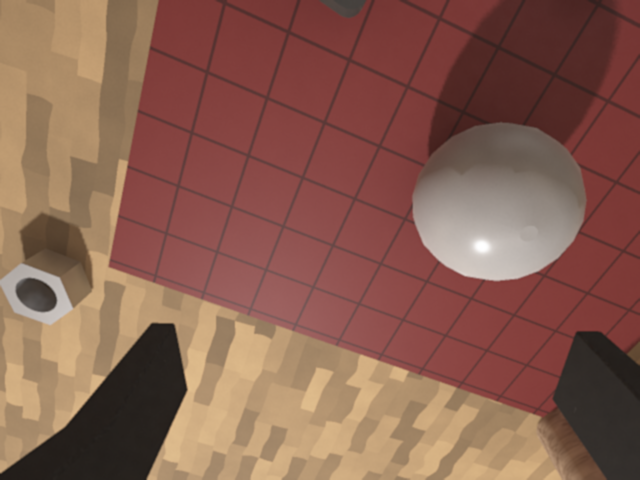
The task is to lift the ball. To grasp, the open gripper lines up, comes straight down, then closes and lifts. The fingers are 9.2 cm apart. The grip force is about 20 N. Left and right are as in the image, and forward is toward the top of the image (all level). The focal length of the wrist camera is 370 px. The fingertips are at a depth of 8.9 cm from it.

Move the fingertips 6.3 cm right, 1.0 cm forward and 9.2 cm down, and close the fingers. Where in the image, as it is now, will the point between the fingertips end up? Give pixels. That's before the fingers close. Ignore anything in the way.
(492, 204)

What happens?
It's held firmly, and lifts cleanly.

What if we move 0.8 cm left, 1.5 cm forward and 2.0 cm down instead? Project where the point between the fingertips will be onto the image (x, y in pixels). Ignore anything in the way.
(335, 266)
